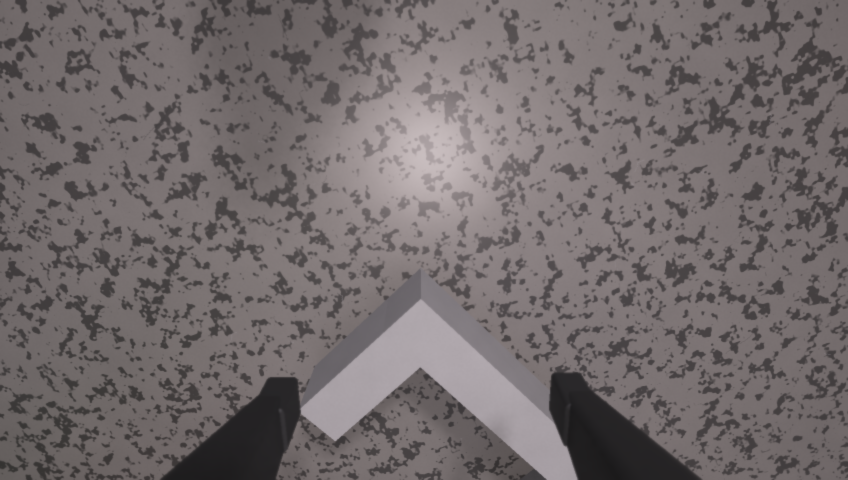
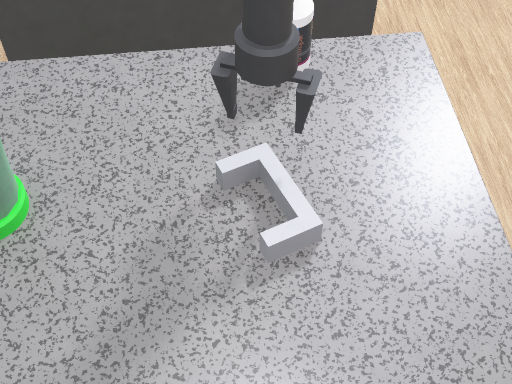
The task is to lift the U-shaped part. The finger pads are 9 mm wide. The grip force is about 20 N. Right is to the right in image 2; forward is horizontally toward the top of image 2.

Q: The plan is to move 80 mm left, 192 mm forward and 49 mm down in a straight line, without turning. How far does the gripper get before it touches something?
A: All the way
